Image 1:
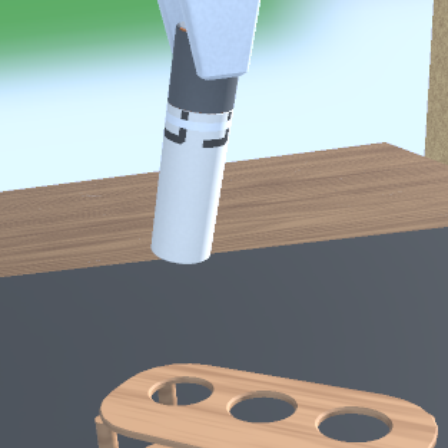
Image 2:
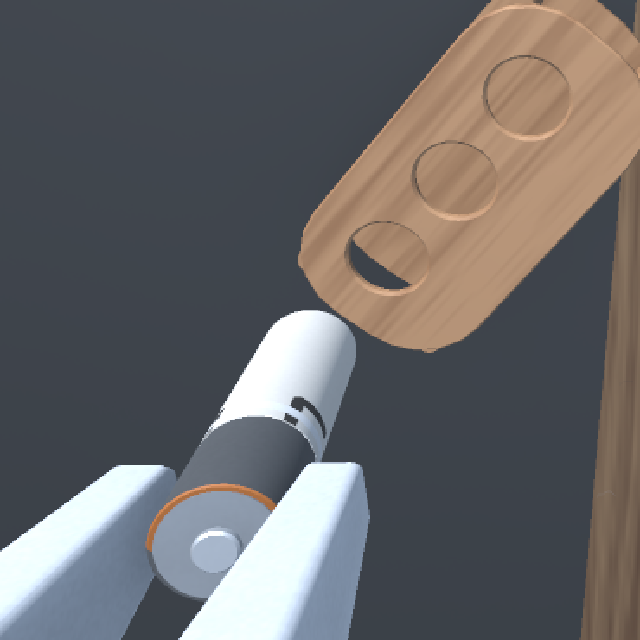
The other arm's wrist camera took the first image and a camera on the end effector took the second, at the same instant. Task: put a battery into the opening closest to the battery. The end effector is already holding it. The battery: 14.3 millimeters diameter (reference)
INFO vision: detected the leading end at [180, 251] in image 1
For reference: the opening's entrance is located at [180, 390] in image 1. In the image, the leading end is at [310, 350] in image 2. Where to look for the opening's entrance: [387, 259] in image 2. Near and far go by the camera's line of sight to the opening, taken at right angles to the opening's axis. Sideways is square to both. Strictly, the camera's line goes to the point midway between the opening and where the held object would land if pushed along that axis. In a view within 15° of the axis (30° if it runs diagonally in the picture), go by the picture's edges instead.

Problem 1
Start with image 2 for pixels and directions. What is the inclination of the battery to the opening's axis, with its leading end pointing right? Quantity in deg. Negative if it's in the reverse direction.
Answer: -4

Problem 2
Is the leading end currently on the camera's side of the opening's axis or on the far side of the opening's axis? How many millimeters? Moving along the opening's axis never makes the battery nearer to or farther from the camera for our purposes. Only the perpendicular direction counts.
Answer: Camera's side, 2 mm

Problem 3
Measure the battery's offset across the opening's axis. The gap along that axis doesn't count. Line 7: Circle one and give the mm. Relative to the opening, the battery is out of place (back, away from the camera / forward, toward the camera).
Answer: Forward, toward the camera, 2 mm
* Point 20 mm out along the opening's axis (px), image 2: [354, 312]
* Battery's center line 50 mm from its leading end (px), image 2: [218, 546]

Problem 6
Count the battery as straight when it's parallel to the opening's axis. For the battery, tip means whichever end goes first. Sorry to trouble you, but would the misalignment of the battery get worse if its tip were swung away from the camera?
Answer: Yes
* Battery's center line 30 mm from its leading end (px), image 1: [197, 125]
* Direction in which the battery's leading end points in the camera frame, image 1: [-0.08, 0.81, 0.58]
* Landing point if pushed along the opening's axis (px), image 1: [190, 386]
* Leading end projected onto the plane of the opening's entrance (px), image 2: [378, 246]
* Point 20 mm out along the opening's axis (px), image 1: [175, 318]
